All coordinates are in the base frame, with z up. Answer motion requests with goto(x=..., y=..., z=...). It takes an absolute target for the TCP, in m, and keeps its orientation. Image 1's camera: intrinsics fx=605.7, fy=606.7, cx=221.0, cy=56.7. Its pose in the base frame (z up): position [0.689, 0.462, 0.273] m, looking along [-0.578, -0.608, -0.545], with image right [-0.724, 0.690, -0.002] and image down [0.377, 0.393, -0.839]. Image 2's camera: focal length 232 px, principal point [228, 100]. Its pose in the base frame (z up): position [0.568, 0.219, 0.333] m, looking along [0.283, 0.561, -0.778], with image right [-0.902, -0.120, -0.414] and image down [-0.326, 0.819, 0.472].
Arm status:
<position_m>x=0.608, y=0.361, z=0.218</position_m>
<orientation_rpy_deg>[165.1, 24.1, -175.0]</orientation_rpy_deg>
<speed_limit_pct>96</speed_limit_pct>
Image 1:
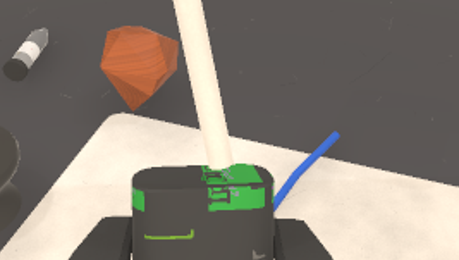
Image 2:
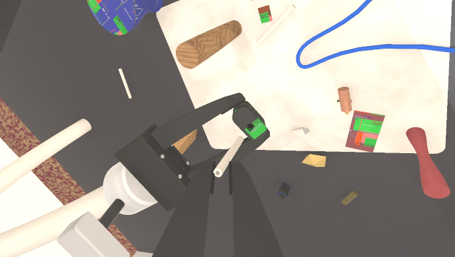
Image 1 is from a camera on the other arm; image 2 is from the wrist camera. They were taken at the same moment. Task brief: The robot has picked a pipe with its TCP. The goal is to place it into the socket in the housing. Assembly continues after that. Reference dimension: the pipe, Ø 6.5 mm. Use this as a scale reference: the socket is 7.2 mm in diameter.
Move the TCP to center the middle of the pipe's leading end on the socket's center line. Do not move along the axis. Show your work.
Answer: Now at x=0.608, y=0.361, z=0.218
Move by x=-0.007, y=-0.010, z=-0.006
x: 0.608 - 0.007 = 0.601
y: 0.361 - 0.010 = 0.351
z: 0.218 - 0.006 = 0.212
=> goto(x=0.601, y=0.351, z=0.212)

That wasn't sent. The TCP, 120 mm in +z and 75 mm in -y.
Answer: goto(x=0.608, y=0.286, z=0.338)
